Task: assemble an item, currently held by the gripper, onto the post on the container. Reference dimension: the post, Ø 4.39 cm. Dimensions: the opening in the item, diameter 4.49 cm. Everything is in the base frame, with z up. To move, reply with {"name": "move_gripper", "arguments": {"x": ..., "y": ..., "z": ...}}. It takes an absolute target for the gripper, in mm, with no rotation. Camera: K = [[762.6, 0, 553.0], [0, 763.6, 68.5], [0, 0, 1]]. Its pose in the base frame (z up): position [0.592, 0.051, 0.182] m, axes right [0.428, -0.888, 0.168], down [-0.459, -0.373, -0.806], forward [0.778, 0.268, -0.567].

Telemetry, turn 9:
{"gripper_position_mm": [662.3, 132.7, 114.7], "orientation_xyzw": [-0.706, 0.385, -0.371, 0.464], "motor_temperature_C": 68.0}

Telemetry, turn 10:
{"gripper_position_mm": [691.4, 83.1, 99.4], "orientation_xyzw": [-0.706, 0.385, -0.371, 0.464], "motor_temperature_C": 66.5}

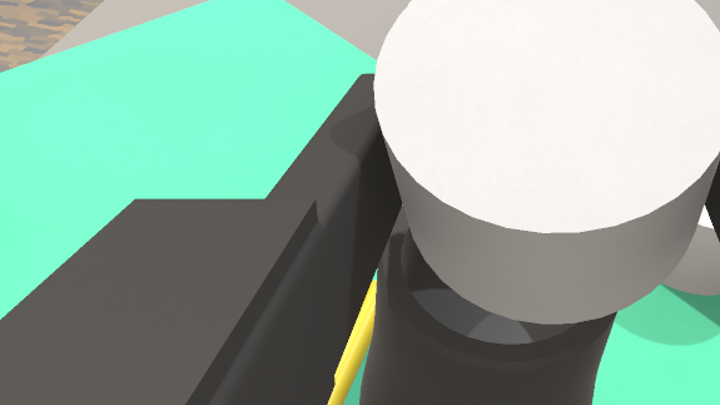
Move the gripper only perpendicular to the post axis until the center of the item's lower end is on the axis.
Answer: {"name": "move_gripper", "arguments": {"x": 688.8, "y": 87.9, "z": 99.4}}

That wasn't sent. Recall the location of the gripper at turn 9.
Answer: [662.3, 132.7, 114.7]
